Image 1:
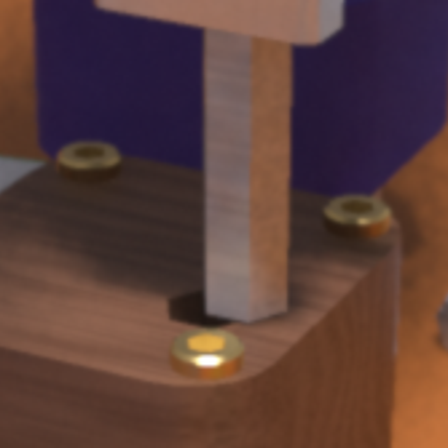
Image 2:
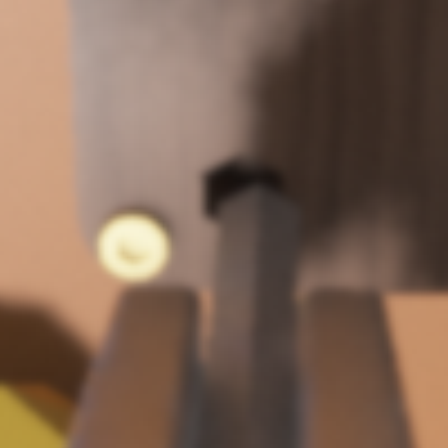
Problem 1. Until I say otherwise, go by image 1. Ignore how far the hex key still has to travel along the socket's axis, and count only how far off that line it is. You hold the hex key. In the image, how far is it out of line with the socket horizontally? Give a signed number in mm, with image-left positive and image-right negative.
-3.4 mm
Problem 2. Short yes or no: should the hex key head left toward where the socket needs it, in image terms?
Yes
